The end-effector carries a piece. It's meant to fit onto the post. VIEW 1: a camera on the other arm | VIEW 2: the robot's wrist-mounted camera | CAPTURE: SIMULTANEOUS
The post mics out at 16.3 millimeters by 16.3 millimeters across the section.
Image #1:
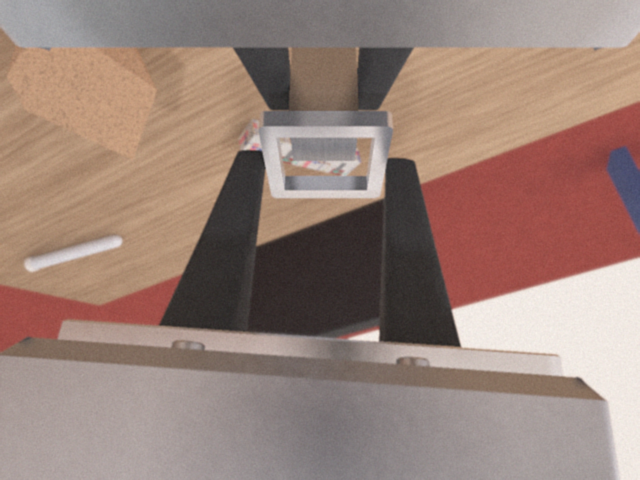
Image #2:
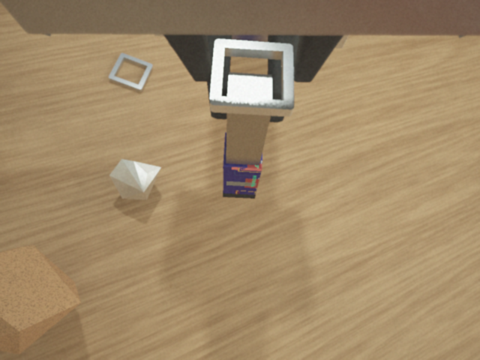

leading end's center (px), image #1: (325, 150)
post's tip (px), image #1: (323, 141)
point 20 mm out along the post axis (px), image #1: (323, 212)
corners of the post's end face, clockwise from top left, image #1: (288, 119), (359, 119), (355, 161), (293, 161)
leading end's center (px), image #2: (252, 81)
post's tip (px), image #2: (250, 91)
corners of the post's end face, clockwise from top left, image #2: (229, 72), (272, 74), (271, 111), (226, 108)
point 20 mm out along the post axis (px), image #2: (254, 52)
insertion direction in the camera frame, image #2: [-0.06, 0.37, 0.93]
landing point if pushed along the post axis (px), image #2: (251, 88)
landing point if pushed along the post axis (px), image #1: (325, 137)
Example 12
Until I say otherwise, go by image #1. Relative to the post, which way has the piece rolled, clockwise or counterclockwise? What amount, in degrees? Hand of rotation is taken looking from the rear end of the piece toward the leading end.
0°
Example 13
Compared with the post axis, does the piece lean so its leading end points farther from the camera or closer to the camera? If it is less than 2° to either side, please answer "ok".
ok
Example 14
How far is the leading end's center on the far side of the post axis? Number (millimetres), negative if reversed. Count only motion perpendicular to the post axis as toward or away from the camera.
-1.4
